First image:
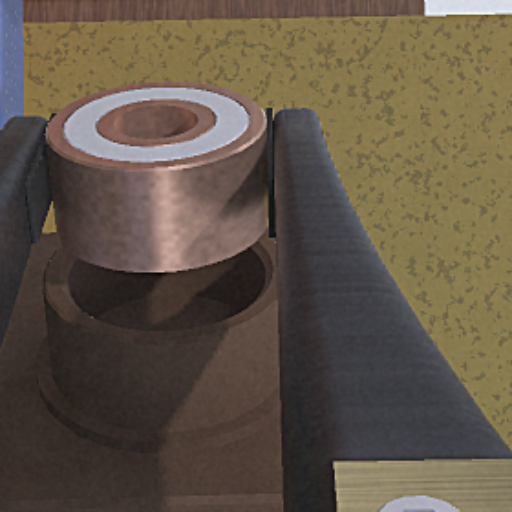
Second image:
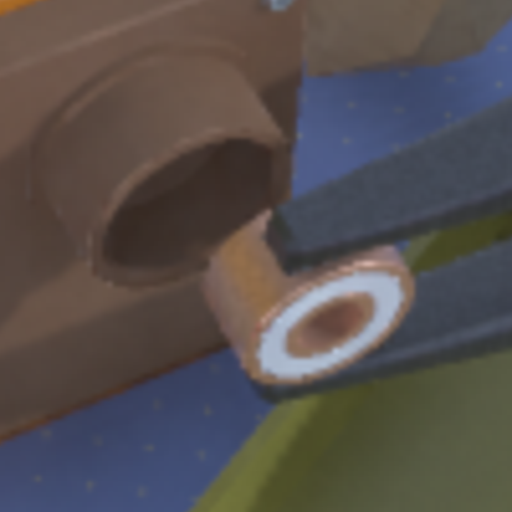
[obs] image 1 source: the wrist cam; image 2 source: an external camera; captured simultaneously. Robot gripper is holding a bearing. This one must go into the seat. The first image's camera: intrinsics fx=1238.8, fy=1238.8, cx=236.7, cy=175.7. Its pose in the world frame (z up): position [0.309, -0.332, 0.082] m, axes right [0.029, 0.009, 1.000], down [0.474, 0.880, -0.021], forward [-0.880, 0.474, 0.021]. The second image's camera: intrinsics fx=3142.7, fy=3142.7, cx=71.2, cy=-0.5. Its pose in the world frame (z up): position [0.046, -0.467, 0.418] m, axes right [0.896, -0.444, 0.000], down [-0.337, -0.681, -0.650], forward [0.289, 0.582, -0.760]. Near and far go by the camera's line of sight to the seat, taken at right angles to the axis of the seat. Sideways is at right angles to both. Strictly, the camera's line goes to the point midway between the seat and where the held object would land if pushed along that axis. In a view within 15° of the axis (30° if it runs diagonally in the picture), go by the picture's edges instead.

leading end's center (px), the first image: [163, 218]
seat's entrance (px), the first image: [166, 269]
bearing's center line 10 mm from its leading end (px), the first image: [157, 141]
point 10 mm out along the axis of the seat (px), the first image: [163, 201]
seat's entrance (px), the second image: [192, 210]
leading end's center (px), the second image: [288, 253]
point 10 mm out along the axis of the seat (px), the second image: [227, 264]
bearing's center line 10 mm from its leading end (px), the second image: [322, 311]
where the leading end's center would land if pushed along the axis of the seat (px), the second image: [244, 188]
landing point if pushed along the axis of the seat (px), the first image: [166, 304]

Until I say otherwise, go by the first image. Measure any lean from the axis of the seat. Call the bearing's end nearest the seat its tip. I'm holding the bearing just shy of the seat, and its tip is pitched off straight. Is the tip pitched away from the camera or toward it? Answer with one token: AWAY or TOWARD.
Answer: TOWARD

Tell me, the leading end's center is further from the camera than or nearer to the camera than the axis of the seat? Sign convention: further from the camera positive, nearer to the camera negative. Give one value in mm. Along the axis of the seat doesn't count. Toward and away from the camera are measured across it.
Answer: -8

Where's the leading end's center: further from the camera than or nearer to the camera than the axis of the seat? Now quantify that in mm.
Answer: nearer, 8 mm
